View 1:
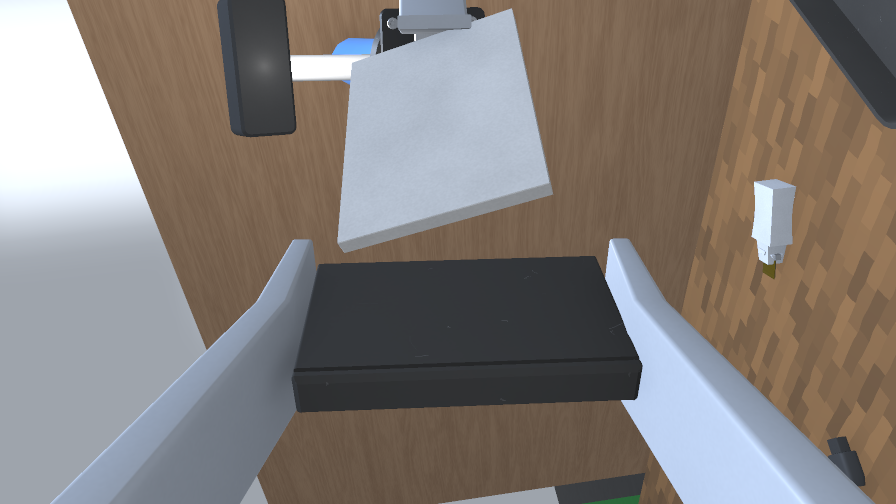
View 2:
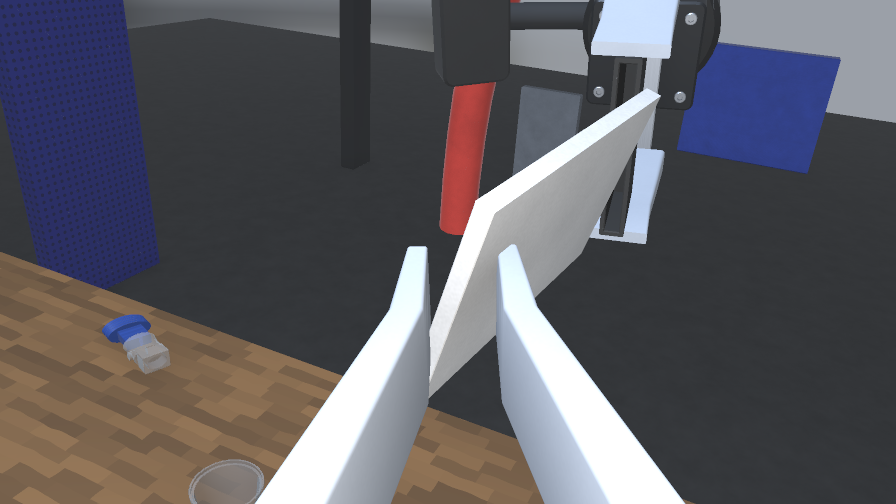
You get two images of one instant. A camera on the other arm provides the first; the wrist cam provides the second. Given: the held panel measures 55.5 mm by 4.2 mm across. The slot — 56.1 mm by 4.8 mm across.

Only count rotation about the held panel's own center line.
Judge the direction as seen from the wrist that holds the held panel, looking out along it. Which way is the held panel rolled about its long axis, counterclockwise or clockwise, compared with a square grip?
clockwise
